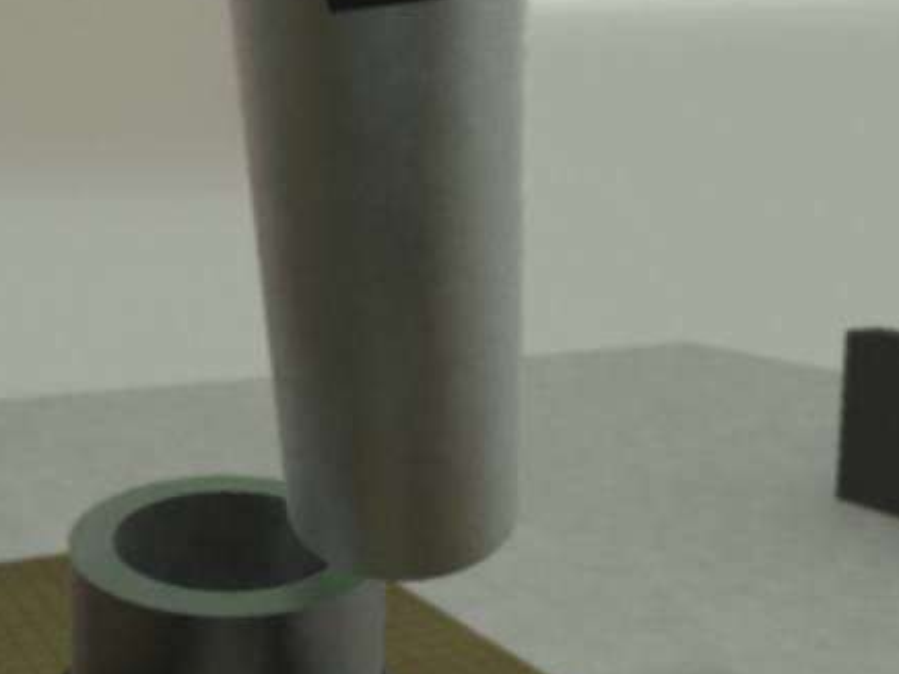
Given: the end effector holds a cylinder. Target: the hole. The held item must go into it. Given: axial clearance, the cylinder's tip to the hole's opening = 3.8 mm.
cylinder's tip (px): [402, 497]
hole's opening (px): [227, 537]
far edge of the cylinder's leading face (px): [394, 426]
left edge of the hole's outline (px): [114, 532]
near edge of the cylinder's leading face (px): [411, 581]
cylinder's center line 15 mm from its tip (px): [392, 292]
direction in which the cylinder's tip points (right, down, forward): [0.10, 0.85, 0.52]
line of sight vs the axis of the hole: 64.6 degrees
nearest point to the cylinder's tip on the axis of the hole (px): [228, 481]
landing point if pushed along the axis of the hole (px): [399, 554]
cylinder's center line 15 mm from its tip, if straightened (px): [414, 261]
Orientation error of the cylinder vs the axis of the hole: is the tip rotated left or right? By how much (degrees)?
5.7 degrees right
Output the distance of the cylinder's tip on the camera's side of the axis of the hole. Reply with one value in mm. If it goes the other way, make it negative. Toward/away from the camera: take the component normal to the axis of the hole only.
1.5
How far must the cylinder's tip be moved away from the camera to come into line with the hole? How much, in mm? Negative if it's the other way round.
1.5
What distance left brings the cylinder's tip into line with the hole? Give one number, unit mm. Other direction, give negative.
10.9
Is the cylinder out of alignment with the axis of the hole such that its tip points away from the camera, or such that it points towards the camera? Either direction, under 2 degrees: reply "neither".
away
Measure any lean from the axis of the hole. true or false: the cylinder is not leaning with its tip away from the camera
false
